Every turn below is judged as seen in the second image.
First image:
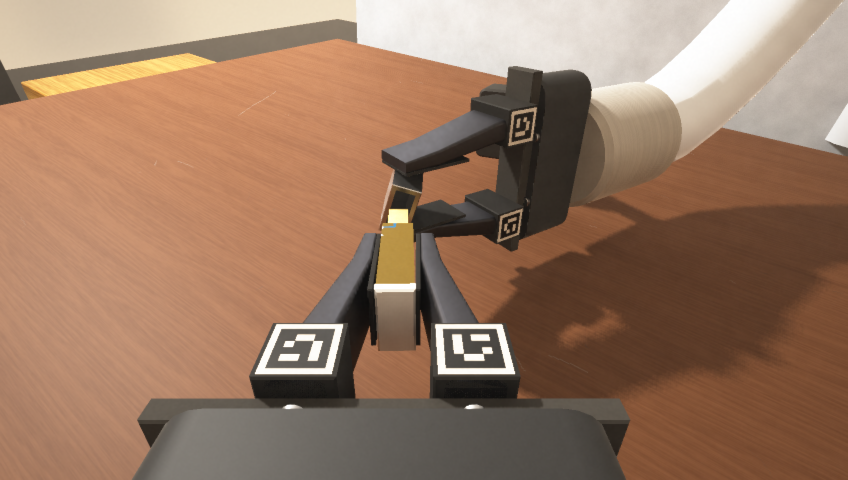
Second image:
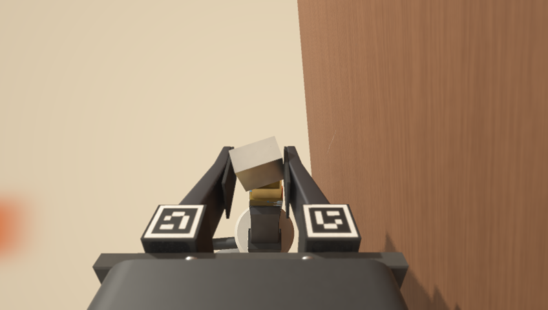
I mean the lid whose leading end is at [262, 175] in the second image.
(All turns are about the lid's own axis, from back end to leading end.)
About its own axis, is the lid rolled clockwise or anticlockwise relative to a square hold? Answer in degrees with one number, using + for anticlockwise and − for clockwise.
17
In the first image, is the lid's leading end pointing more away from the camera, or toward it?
toward
